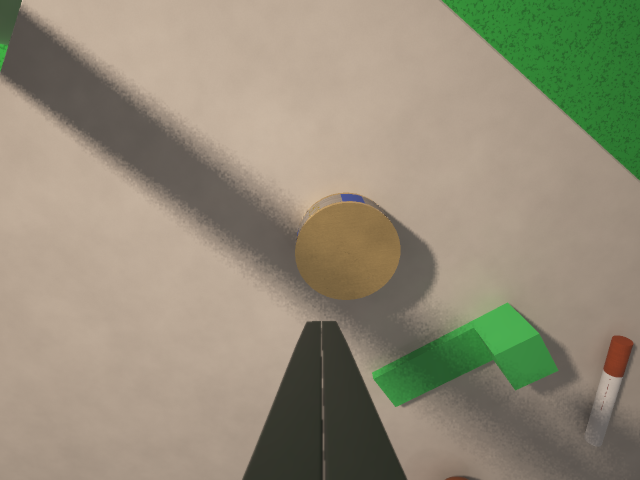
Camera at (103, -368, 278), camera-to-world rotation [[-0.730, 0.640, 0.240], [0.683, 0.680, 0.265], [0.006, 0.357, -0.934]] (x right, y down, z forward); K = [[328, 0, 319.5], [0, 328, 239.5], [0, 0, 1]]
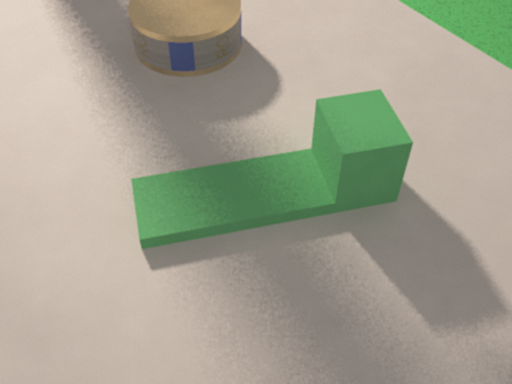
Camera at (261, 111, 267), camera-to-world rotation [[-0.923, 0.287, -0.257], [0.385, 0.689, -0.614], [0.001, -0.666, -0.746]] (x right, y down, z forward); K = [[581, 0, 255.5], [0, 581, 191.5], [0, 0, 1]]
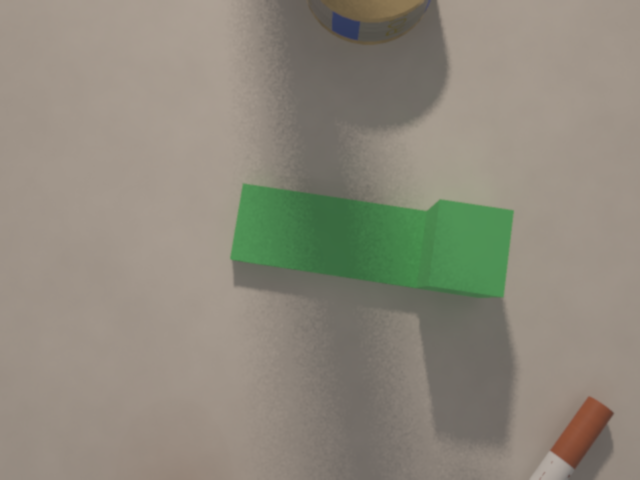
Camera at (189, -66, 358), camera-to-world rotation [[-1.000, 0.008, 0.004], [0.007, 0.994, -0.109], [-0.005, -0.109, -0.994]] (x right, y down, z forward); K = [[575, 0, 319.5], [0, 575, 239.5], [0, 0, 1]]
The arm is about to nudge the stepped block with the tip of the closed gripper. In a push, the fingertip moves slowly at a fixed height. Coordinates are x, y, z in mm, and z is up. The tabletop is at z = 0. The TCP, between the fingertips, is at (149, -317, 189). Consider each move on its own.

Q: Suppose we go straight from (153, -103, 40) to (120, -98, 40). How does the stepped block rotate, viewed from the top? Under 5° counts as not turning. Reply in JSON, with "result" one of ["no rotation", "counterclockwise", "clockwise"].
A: {"result": "no rotation"}

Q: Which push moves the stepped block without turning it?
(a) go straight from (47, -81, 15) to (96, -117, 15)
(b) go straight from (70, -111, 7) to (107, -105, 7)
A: (b)

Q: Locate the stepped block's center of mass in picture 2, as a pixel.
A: (313, 166)

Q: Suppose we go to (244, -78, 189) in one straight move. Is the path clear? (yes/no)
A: yes

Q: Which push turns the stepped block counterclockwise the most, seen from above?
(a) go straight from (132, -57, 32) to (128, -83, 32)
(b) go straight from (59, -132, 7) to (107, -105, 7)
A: (a)

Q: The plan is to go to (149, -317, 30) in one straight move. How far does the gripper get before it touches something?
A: About 154 mm
